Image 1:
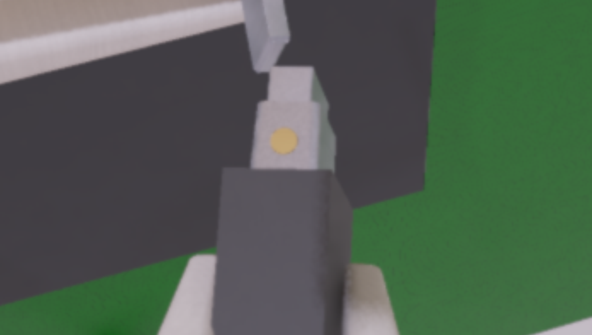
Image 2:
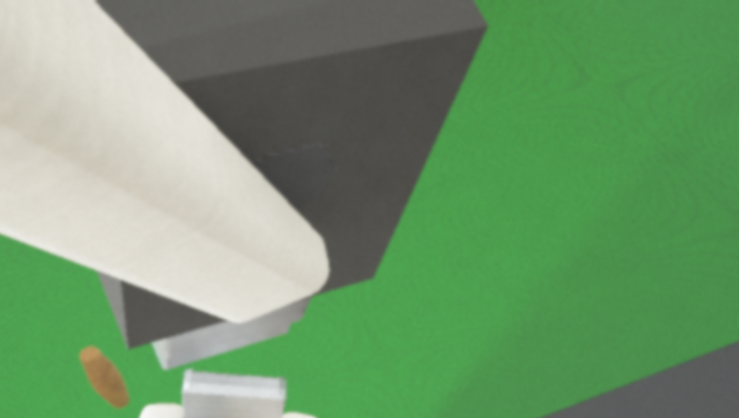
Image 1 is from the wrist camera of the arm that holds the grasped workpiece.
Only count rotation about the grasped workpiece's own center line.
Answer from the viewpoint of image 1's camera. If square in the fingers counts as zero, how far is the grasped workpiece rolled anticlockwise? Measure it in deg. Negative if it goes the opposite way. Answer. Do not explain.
+12.2
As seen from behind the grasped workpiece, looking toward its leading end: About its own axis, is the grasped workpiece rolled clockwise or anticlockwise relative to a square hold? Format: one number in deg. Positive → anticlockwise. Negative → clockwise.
+12.2
